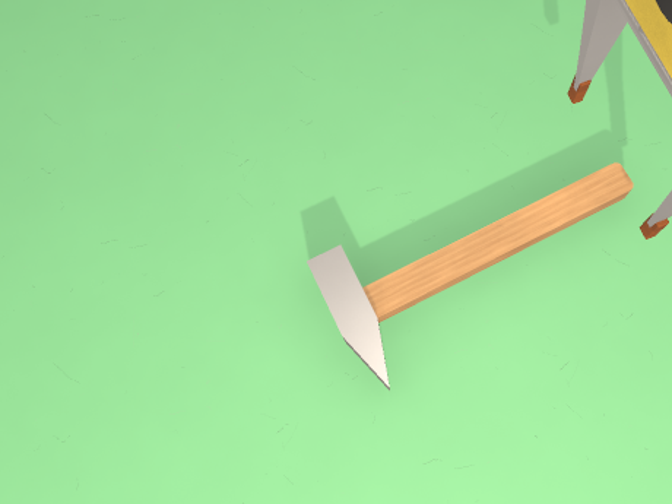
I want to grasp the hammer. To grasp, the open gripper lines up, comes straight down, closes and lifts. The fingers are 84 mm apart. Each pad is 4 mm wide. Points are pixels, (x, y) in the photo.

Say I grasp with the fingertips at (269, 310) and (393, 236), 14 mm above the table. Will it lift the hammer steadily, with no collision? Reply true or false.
true
